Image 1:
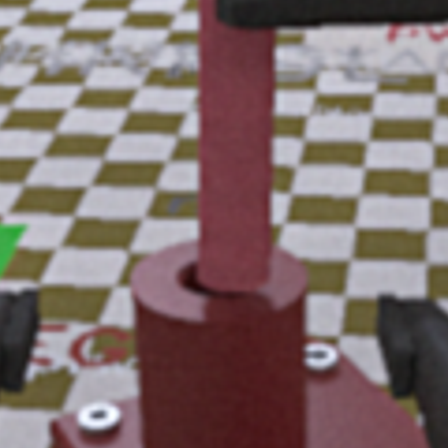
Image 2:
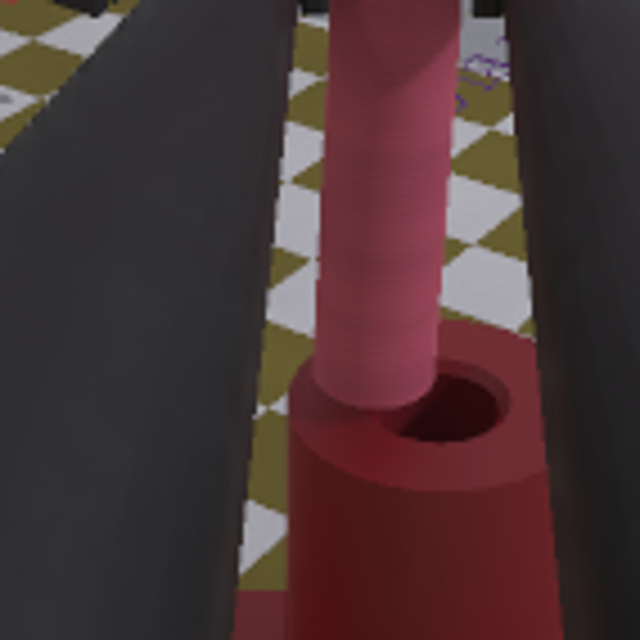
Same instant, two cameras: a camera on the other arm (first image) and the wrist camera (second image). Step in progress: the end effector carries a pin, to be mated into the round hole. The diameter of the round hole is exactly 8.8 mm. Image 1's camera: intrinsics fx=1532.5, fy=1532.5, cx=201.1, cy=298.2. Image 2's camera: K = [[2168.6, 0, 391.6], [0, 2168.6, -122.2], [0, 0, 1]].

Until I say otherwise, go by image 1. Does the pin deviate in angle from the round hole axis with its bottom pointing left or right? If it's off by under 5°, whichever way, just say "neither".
neither

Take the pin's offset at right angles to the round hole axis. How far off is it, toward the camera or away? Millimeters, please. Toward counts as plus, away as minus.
+4.2 mm

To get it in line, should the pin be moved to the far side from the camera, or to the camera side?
To the far side from the camera, 4.2 mm.

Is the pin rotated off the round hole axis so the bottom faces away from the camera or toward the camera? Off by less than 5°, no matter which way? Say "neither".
neither

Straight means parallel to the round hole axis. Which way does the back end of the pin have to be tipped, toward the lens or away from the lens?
Toward the lens
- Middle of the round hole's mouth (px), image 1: (219, 276)
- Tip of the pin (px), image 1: (234, 276)
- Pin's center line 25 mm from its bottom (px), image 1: (237, 68)
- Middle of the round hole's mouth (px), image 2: (437, 399)
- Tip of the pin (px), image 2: (373, 370)
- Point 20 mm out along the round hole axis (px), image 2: (444, 144)
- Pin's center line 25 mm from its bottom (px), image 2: (393, 55)
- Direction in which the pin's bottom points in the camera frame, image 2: [-0.05, 0.91, 0.40]
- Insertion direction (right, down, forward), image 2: [-0.01, 0.94, 0.35]
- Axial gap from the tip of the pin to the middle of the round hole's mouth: 2.2 mm
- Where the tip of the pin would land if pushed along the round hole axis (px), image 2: (373, 397)
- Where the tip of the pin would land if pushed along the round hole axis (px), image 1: (234, 293)

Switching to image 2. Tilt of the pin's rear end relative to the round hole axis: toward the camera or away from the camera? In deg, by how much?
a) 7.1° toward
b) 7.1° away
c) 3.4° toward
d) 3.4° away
c
